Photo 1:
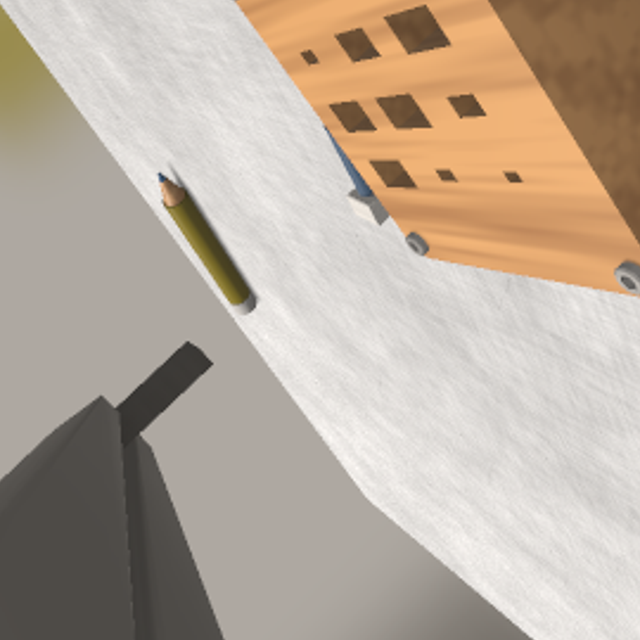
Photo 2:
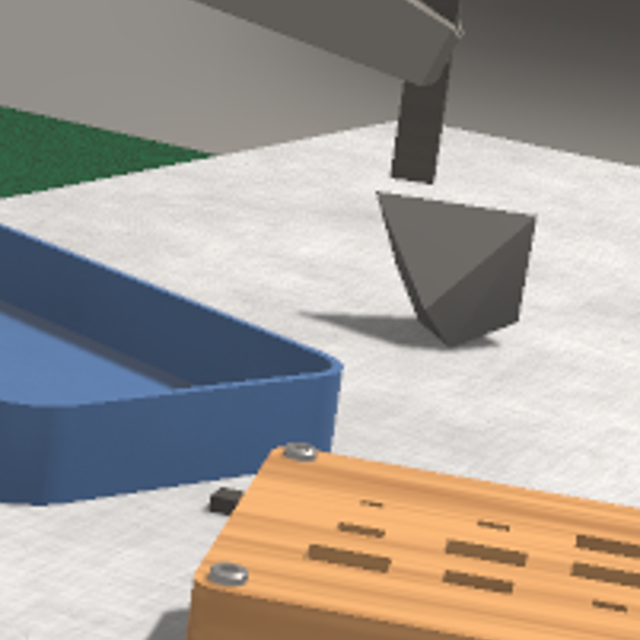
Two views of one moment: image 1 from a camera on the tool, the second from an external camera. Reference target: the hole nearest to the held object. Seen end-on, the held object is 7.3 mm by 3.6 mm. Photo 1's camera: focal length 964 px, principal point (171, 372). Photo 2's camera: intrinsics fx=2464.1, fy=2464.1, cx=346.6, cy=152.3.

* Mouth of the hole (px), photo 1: (466, 106)
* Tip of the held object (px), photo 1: (200, 352)
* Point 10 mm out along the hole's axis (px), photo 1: (424, 145)
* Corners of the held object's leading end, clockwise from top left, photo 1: (187, 340), (199, 348), (213, 364), (200, 355)
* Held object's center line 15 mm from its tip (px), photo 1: (134, 414)
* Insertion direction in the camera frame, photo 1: [0.73, -0.68, 0.06]
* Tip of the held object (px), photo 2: (412, 179)
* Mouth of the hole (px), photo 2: (360, 530)
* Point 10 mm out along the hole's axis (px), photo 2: (368, 474)
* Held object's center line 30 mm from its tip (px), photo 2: (438, 3)
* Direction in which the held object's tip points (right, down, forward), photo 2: [-0.14, 0.98, 0.16]
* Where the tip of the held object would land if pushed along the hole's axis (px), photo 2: (360, 530)
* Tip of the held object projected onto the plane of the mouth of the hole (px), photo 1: (466, 105)
